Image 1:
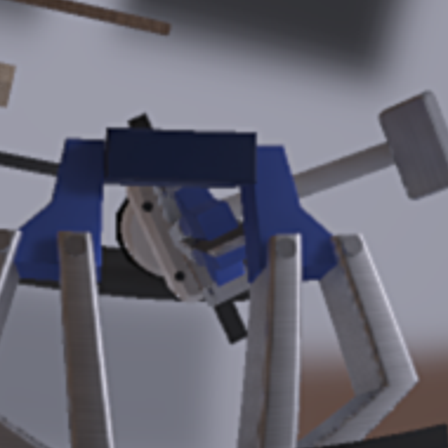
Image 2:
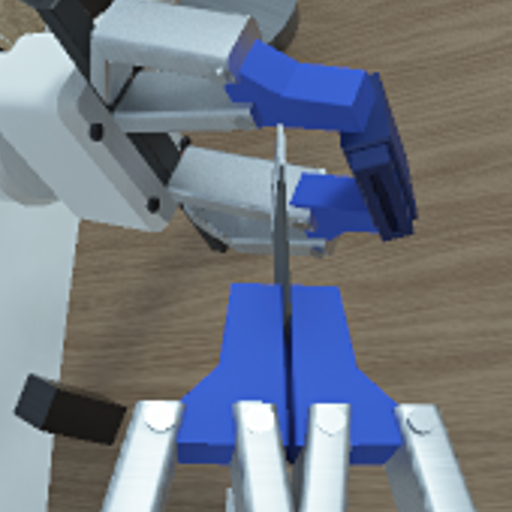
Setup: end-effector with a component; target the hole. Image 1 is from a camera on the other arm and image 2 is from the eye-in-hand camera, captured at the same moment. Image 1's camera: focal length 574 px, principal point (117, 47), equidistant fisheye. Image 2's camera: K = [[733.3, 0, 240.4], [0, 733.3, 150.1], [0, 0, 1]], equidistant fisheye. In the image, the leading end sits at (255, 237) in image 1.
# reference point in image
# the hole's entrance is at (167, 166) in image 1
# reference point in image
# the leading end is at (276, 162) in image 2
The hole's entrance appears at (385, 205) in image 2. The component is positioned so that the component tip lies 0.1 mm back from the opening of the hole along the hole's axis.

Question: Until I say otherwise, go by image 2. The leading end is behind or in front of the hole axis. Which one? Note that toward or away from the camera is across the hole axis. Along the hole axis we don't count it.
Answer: in front
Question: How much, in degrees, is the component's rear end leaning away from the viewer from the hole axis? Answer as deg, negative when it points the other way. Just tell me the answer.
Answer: 0
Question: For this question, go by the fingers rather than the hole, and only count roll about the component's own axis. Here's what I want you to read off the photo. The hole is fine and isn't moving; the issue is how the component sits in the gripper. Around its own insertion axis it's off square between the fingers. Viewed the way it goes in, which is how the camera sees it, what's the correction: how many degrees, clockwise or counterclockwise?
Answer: 3 degrees clockwise
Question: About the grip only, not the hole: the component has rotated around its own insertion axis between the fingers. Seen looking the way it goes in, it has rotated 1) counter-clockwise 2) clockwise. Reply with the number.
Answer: 1
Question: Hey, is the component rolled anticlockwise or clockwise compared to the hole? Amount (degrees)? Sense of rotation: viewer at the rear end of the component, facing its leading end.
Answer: 23 degrees clockwise
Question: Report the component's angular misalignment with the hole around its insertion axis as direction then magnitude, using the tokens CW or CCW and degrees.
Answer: CW 23
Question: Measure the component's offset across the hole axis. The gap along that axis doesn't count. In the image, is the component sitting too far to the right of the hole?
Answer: No
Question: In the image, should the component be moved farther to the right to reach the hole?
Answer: Yes
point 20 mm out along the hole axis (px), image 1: (158, 172)
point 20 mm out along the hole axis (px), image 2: (397, 280)
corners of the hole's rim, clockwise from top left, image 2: (368, 175), (379, 173), (400, 231), (391, 233)
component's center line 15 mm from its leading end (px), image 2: (279, 220)
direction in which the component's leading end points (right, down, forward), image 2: [0.00, -0.75, 0.67]
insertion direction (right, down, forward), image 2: [0.00, -0.75, 0.67]
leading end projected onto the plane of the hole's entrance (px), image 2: (276, 161)
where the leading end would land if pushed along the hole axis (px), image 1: (255, 237)
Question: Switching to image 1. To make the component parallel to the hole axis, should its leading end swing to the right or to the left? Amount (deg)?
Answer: 0 degrees
